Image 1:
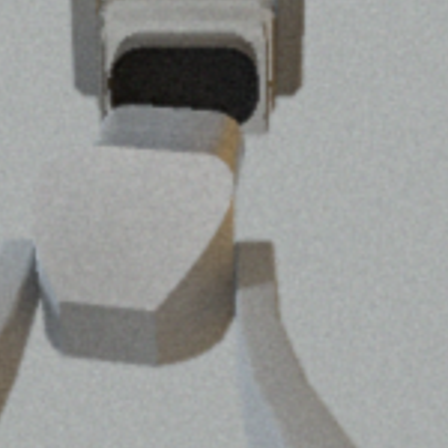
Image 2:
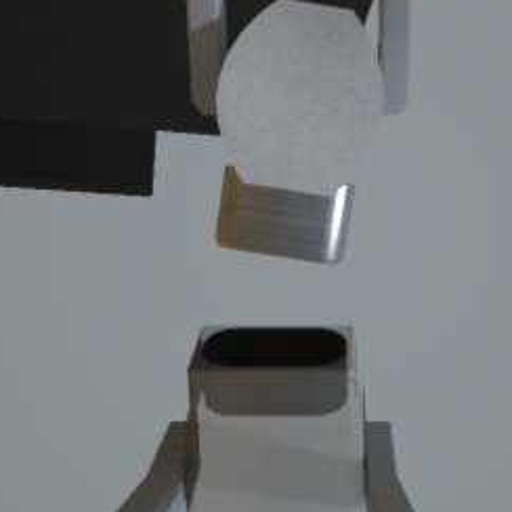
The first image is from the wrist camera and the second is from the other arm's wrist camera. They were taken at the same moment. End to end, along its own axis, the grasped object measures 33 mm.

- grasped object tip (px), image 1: (174, 137)
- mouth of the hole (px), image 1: (183, 88)
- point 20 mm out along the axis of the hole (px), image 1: (178, 142)
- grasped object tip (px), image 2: (279, 252)
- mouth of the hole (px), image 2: (274, 346)
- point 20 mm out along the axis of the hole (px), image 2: (271, 212)
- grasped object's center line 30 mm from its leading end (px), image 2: (312, 35)
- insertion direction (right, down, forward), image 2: [0.00, 0.94, 0.33]
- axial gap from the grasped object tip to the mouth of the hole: 13.5 mm
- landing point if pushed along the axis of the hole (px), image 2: (281, 340)
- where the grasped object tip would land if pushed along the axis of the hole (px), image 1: (178, 101)

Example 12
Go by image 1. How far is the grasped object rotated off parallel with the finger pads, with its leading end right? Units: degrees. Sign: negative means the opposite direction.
9

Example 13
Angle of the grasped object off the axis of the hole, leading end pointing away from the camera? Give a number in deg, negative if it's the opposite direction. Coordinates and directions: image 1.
-15

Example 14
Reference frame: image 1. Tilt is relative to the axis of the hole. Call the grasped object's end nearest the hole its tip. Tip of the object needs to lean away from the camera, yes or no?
Yes

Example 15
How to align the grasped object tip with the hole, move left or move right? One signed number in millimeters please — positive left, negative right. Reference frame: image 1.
-0.6

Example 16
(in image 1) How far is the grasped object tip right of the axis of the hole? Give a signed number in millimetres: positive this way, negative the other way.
-0.6

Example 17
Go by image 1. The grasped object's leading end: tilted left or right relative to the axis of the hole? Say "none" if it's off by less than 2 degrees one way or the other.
right

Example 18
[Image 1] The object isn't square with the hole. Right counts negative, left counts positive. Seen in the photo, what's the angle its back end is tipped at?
7°

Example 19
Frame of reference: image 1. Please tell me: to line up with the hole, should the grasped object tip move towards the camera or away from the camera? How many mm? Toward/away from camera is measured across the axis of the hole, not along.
towards, 1.9 mm

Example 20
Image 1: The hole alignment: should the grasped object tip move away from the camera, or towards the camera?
towards
